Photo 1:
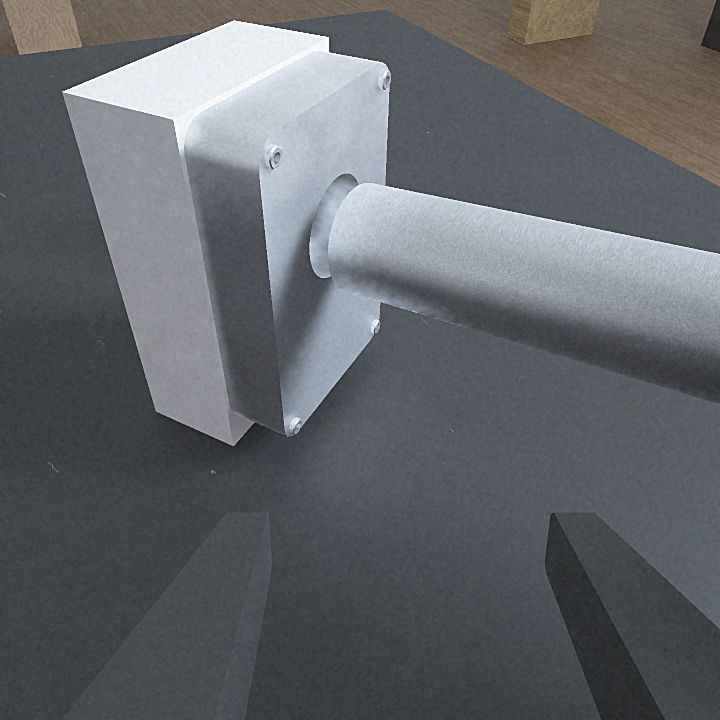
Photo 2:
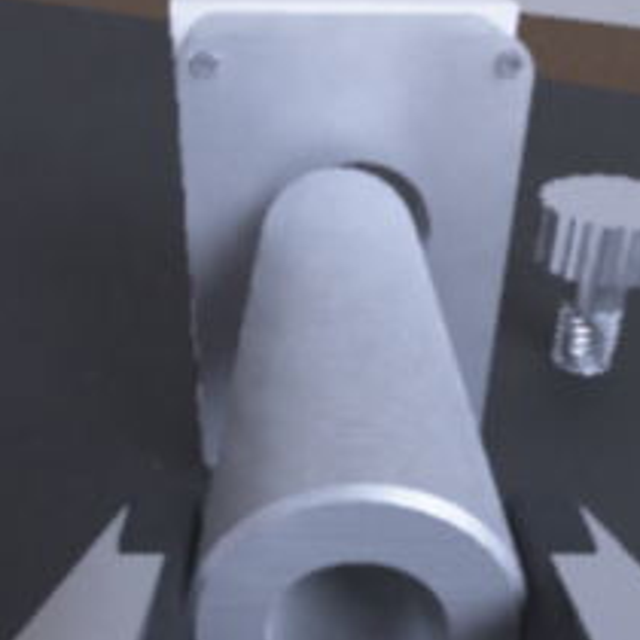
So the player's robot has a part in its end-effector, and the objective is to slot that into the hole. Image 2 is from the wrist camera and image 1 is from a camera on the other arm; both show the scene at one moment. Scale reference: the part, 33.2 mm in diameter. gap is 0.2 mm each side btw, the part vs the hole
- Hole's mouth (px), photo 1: [336, 226]
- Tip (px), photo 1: [359, 238]
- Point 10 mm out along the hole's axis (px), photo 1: [364, 235]
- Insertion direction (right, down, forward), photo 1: [-0.89, -0.32, 0.34]
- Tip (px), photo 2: [338, 247]
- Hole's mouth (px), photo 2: [357, 236]
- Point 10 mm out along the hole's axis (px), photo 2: [362, 254]
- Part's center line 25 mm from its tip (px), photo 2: [340, 287]
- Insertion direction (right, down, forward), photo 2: [-0.09, -0.59, 0.80]
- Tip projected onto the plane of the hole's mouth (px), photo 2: [332, 227]
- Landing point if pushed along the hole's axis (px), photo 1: [327, 229]
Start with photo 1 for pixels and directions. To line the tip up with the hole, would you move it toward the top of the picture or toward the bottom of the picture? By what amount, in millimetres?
Up, 1.4 mm
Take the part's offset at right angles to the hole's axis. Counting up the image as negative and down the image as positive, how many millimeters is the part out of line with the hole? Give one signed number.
+1.4 mm
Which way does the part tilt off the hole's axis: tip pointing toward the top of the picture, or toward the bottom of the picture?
Down
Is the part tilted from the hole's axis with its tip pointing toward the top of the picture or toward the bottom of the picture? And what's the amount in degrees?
Down, 1.8 degrees
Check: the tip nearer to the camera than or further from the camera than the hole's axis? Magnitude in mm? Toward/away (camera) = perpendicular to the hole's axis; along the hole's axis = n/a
Nearer, 5.8 mm
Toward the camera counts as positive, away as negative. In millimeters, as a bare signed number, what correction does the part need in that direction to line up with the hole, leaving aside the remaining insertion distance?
-5.8
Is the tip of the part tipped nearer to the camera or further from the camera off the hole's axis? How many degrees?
Further, 7.7 degrees
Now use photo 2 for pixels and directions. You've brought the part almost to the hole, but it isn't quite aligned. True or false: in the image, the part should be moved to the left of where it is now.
False
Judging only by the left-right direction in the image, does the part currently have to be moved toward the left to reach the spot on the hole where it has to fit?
No
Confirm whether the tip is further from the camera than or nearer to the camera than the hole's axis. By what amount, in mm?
Nearer, 3.7 mm
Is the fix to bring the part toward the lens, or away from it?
Away from the lens, 3.7 mm.
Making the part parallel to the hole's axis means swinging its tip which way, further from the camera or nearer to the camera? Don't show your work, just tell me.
Nearer
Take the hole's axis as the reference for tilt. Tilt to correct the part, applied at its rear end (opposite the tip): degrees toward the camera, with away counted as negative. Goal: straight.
-7.2°
